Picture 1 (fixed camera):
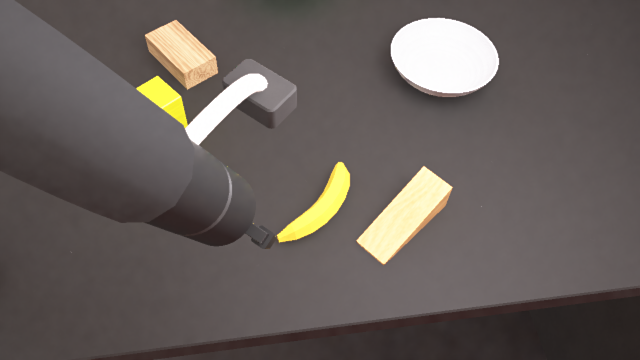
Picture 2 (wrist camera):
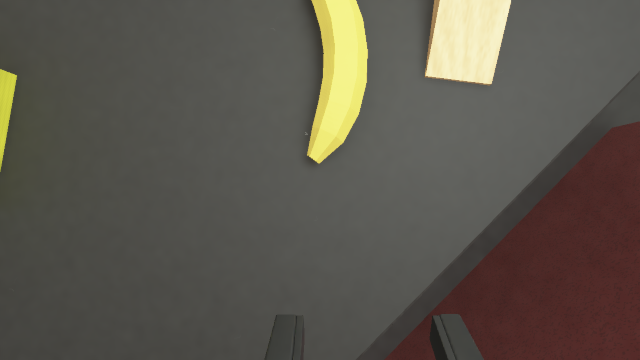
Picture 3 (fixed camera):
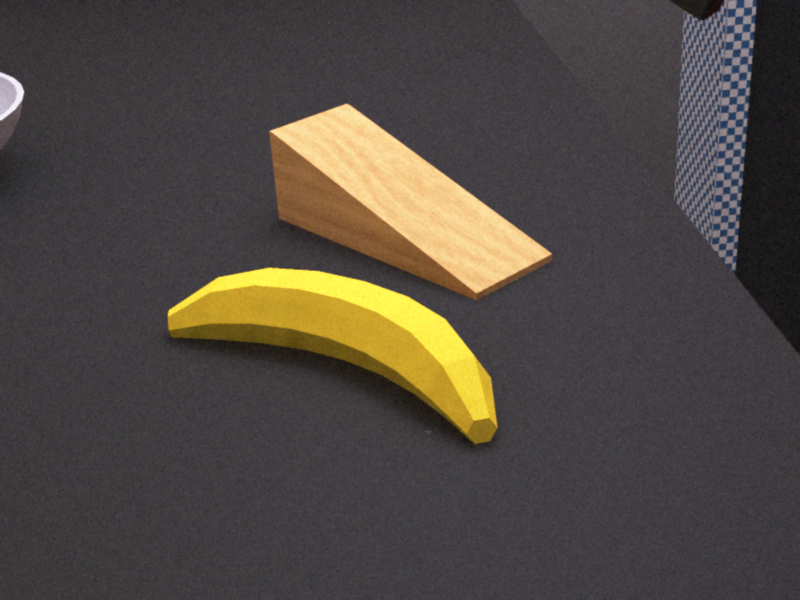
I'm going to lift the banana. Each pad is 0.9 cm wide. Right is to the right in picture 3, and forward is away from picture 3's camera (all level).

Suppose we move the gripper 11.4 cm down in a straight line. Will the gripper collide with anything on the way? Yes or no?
No
